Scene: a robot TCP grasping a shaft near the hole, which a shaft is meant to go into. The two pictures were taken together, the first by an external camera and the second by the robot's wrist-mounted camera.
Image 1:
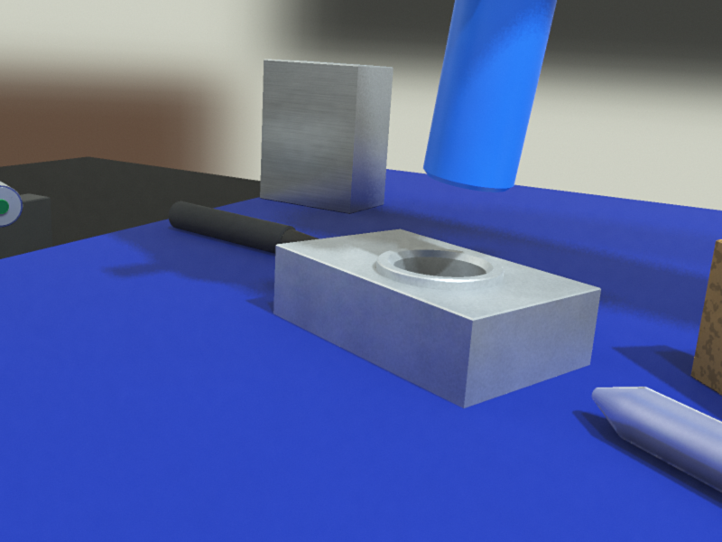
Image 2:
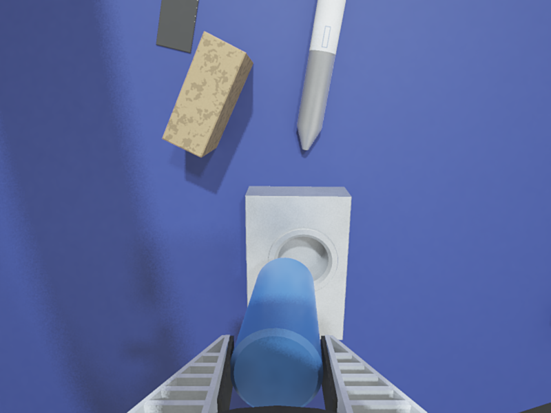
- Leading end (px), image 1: [467, 181]
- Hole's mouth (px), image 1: [440, 262]
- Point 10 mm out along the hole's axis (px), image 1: [442, 232]
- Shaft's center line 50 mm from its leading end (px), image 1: [501, 20]
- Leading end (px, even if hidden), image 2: [285, 284]
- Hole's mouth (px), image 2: [303, 261]
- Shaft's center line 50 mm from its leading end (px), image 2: [280, 332]
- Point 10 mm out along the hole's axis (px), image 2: [304, 269]
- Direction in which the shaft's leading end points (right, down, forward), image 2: [0.06, -0.17, 0.98]
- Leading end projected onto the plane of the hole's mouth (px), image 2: [284, 263]
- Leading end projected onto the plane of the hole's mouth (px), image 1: [459, 258]

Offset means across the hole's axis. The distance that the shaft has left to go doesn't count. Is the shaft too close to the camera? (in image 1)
No.

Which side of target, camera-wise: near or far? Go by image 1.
Far.

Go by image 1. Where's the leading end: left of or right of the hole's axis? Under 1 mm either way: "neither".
Right

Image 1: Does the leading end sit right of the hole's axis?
Yes

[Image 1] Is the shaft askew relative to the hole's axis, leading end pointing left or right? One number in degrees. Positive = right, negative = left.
-6.3

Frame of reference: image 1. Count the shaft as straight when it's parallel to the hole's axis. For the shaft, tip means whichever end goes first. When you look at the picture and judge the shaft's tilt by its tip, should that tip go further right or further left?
The tip should go further right.

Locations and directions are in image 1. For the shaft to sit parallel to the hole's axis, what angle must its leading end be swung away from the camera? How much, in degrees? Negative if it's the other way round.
-2.5

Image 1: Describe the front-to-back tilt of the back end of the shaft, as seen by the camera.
Leaning toward the camera
